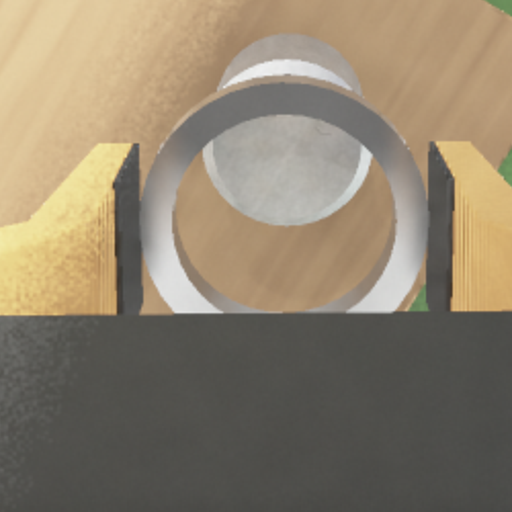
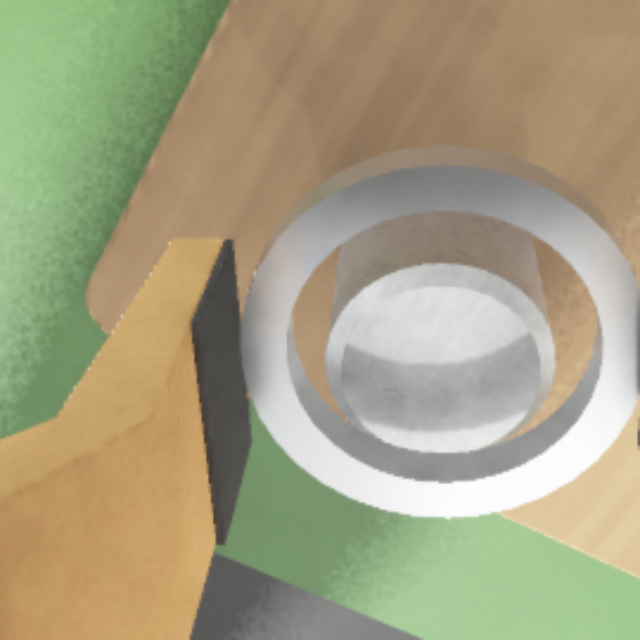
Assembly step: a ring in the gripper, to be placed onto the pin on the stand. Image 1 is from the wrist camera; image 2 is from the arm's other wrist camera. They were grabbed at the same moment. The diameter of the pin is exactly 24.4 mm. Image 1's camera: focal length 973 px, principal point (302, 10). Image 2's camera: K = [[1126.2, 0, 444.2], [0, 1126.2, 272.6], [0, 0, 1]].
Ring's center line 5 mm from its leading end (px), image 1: (284, 223)
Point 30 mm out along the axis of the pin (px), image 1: (282, 221)
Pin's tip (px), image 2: (441, 374)
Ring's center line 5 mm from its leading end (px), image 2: (444, 355)
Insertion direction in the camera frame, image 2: [-0.02, -0.47, 0.88]
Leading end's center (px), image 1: (284, 210)
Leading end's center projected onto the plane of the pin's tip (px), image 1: (285, 201)
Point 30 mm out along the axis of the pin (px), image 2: (448, 576)

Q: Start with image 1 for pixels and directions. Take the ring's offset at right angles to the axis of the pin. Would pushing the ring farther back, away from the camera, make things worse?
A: Yes
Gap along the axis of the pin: 4 mm
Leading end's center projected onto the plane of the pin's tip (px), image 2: (443, 308)
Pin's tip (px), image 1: (287, 147)
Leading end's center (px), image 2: (444, 328)
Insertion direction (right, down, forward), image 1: [0.00, -0.14, 0.99]

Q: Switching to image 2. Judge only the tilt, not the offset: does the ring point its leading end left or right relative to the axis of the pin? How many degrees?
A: 1° right

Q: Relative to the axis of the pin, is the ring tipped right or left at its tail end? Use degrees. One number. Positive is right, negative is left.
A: -1

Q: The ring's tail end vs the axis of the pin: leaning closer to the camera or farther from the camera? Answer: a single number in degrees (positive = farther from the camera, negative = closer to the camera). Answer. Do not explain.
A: -1
